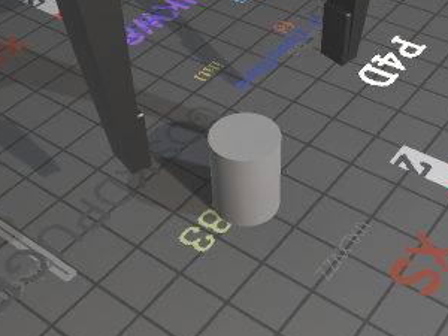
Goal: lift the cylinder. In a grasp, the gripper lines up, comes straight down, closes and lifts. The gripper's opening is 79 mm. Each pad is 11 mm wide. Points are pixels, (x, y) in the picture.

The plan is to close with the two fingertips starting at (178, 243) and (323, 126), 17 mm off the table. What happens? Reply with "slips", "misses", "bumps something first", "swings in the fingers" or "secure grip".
secure grip
